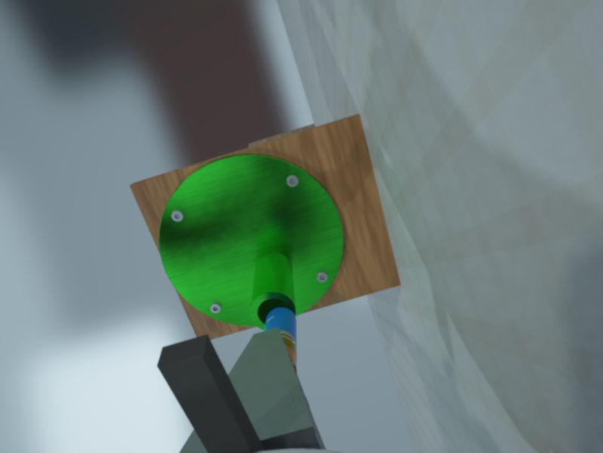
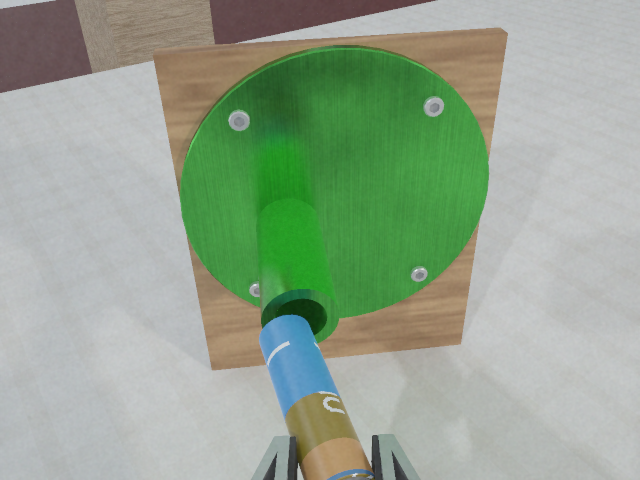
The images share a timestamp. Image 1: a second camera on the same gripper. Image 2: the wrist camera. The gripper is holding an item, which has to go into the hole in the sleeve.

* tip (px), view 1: (281, 321)
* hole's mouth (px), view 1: (273, 312)
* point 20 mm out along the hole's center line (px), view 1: (272, 336)
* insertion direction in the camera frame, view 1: [-0.05, -0.33, 0.94]
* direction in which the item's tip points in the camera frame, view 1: [-0.01, -0.15, 0.99]
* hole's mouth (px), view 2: (300, 319)
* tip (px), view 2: (284, 334)
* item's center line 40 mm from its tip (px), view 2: (331, 457)
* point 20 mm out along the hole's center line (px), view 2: (307, 374)
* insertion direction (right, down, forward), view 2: [-0.12, -0.56, 0.82]
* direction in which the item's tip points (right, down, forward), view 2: [-0.30, -0.55, 0.78]
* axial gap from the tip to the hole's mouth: 2.3 mm
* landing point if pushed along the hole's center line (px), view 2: (283, 328)
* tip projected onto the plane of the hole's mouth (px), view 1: (281, 319)
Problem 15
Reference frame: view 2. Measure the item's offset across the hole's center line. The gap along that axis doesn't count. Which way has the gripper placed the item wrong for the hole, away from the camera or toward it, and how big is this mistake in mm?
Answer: Away from the camera, 2.4 mm.
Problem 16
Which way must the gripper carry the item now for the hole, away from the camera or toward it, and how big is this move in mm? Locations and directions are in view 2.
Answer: Toward the camera, 2.4 mm.
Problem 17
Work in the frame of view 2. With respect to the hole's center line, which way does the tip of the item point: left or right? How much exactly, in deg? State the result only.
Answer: left, 10.8°
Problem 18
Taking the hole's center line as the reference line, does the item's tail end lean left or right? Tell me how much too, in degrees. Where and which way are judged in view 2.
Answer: right, 10.8°
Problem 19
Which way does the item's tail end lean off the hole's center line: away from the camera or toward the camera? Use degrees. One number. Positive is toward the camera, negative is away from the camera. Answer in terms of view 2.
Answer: -1.1
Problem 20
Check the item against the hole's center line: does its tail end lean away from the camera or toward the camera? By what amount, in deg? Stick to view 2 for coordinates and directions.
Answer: away, 1.1°
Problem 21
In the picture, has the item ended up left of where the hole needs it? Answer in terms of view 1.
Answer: No
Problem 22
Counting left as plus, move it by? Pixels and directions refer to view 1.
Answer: 3.9 mm
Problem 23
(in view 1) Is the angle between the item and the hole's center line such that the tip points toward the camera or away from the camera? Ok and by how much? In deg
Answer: away, 10.6°
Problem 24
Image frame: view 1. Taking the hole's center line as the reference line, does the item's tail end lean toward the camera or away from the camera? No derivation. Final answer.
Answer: toward
